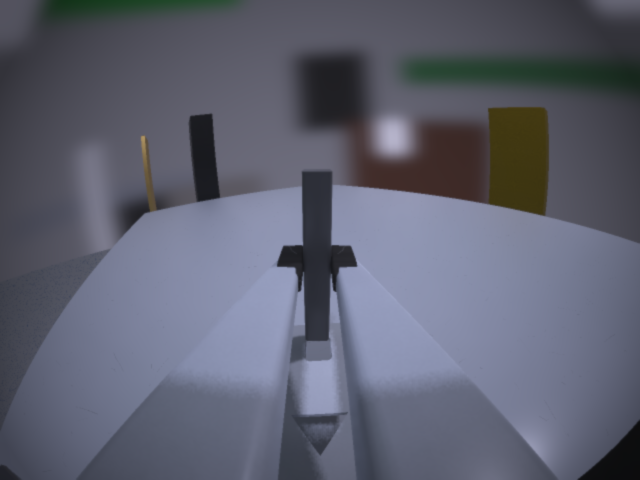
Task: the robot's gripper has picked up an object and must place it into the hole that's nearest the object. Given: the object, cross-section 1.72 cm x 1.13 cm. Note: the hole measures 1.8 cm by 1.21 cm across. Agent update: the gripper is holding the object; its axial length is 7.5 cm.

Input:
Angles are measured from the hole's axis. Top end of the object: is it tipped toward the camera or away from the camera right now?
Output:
toward

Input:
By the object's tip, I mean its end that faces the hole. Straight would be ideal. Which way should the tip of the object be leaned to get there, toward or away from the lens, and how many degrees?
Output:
Toward the lens, 2°

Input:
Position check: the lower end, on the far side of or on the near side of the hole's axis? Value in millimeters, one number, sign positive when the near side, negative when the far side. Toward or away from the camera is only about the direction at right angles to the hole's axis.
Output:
-5

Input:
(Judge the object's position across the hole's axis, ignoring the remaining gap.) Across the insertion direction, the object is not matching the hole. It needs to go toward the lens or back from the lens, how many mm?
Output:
Toward the lens, 5 mm.

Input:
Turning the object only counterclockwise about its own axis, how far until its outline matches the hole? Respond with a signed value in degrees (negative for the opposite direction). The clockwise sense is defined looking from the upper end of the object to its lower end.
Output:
1

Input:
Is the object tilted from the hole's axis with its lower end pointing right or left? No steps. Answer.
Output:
Left

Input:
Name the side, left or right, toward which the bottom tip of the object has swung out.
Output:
left

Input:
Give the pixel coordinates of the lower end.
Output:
(317, 330)

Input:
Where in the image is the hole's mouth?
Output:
(318, 348)

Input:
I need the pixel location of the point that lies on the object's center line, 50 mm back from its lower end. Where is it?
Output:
(317, 232)

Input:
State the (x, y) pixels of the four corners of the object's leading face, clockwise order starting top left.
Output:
(306, 320), (327, 320), (329, 341), (305, 341)

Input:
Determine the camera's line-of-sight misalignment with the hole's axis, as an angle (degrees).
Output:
50°

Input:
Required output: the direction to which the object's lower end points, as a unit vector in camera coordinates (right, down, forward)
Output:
[0.00, 0.93, 0.37]

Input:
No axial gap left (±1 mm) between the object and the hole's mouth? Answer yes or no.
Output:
No

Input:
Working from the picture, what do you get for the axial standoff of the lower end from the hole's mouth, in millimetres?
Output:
8 mm

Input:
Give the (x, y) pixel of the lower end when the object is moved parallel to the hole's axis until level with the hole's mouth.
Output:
(318, 342)

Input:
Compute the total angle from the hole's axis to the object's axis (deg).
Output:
4°
